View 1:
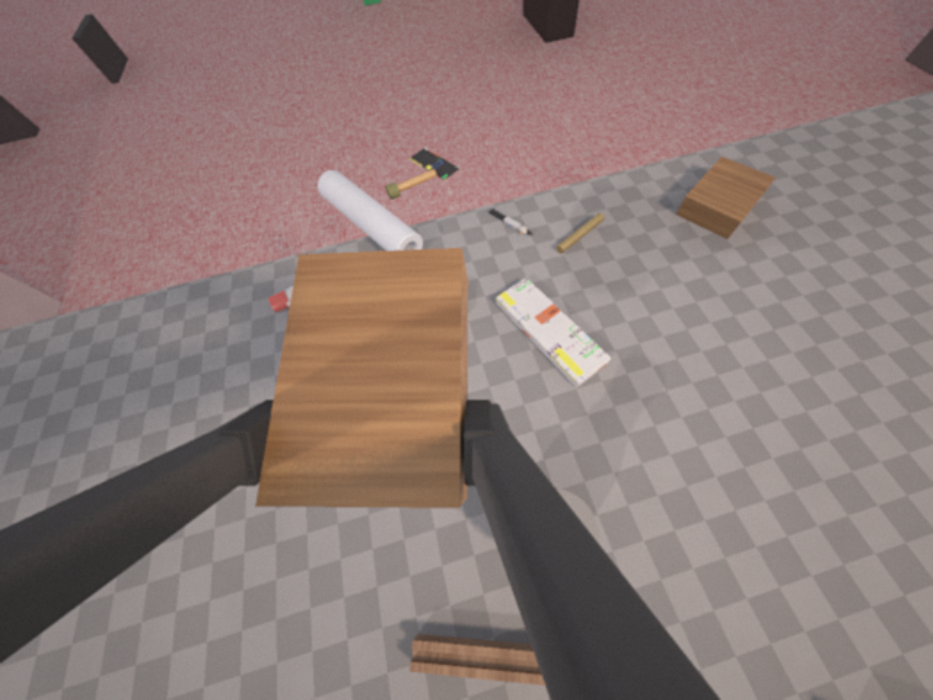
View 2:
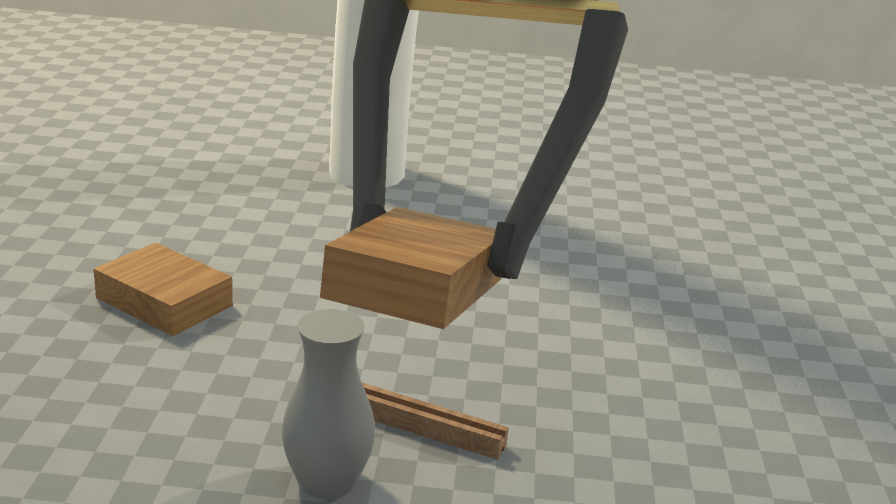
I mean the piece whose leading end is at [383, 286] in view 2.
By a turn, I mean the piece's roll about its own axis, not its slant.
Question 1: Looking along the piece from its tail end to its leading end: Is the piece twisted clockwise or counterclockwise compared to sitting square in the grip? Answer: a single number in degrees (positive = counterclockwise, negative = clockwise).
4
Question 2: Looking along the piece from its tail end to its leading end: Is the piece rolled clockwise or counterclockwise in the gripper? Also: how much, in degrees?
counterclockwise, 4°
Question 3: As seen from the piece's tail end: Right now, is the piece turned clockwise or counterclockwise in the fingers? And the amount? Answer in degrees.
counterclockwise, 4°
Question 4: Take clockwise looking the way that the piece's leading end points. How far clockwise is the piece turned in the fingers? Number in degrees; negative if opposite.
-4
